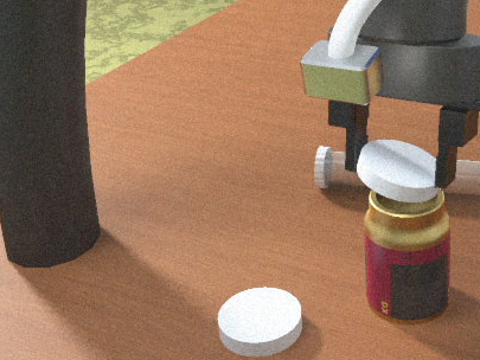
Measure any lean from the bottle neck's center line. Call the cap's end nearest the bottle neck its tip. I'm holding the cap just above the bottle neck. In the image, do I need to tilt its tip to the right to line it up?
Yes
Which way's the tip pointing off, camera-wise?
Away from the camera.
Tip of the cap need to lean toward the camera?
Yes
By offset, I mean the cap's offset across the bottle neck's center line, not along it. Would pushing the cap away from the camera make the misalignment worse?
Yes
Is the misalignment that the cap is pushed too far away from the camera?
Yes
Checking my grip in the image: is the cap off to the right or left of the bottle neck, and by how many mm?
Left, 5.9 mm
